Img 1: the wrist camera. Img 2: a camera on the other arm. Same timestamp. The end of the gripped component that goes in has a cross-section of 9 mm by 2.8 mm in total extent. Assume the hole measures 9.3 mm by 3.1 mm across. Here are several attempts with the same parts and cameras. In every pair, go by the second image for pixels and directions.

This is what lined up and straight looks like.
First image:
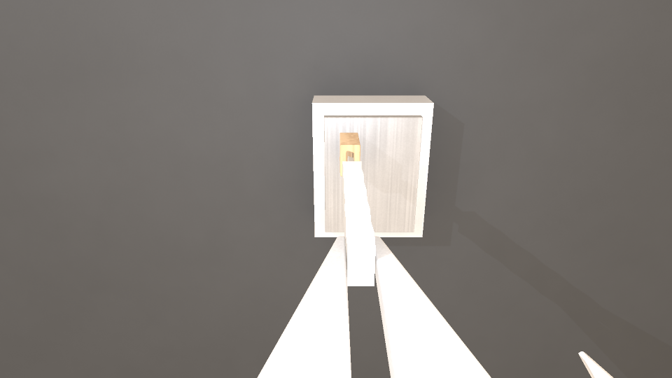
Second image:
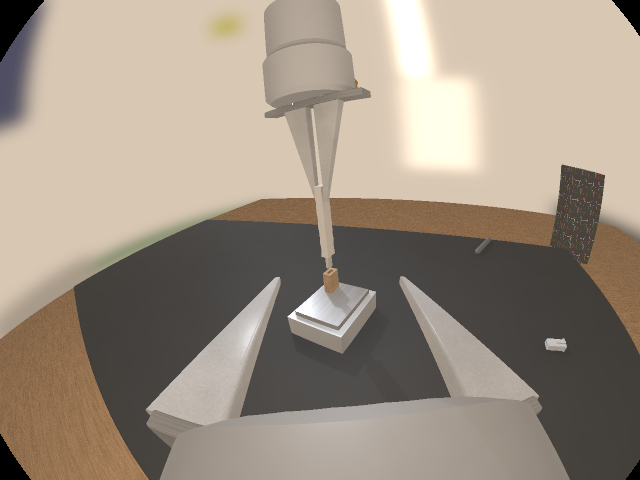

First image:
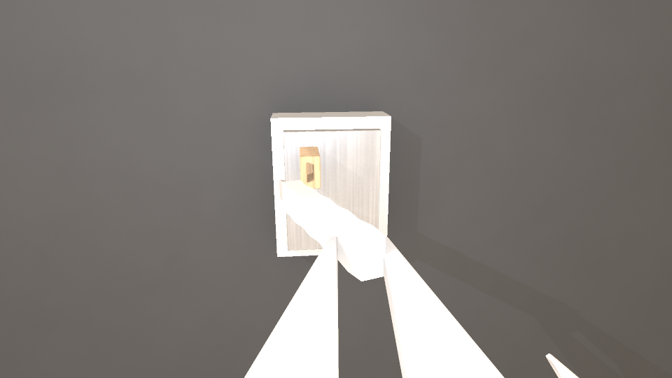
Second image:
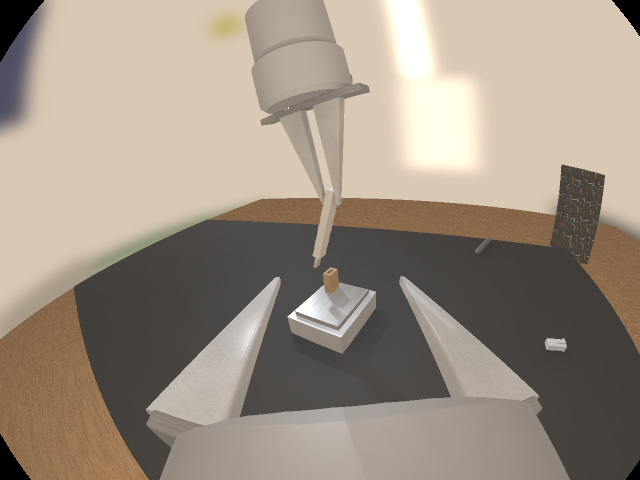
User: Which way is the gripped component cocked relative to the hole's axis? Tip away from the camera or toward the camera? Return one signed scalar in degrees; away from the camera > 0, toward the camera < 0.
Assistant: 9

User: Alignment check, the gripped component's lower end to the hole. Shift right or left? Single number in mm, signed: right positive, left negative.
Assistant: 14

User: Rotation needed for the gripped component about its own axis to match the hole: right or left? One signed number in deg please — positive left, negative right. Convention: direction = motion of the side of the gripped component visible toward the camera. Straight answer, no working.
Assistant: 0
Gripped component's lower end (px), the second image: [316, 266]
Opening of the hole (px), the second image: [330, 271]
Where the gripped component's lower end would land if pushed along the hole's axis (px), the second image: [317, 271]

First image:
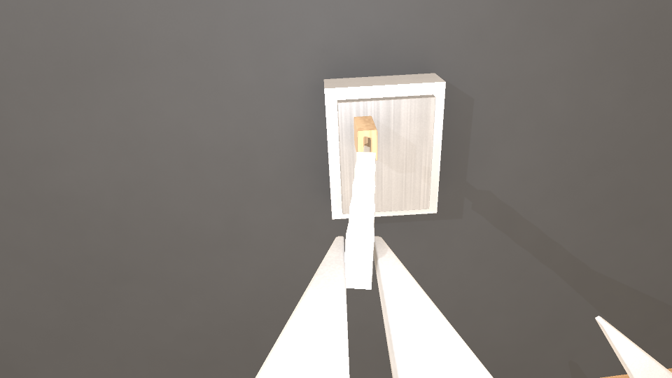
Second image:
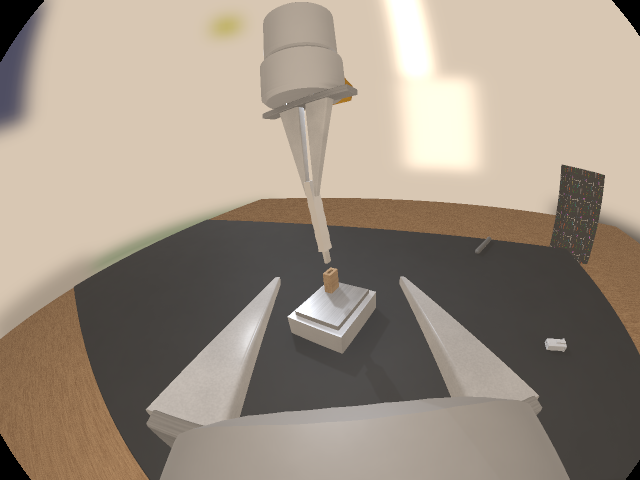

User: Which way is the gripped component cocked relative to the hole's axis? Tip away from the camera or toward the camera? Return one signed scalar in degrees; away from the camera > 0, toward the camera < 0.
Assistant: -5

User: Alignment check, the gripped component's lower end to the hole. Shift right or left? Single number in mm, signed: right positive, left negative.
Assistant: 1

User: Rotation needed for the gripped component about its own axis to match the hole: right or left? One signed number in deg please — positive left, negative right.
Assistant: -3
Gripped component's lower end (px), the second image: [328, 262]
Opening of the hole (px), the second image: [330, 271]
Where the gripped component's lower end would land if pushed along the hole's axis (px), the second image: [329, 270]
